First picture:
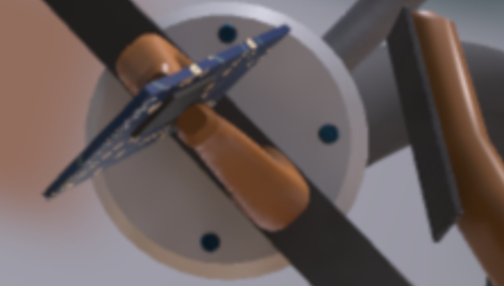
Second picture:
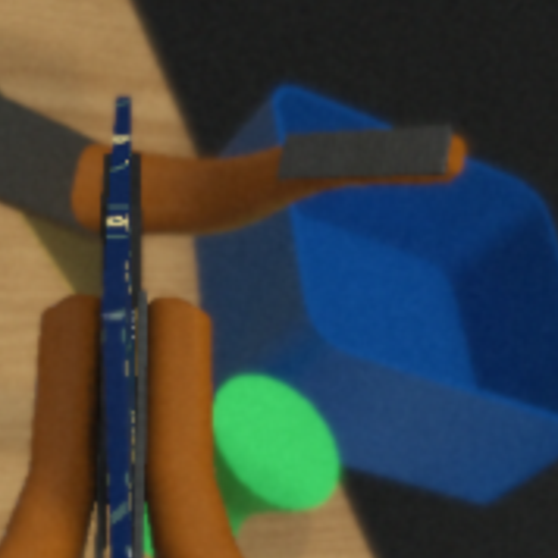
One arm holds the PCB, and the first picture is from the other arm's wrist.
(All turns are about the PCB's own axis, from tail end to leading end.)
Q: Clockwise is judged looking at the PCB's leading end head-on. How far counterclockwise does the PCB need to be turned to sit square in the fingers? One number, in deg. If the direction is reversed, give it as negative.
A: 3
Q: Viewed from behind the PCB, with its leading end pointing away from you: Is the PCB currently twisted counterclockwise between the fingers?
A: Yes
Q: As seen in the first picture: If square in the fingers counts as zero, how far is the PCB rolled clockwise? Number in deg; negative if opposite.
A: 3
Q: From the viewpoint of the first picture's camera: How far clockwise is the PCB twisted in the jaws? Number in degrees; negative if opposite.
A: 3
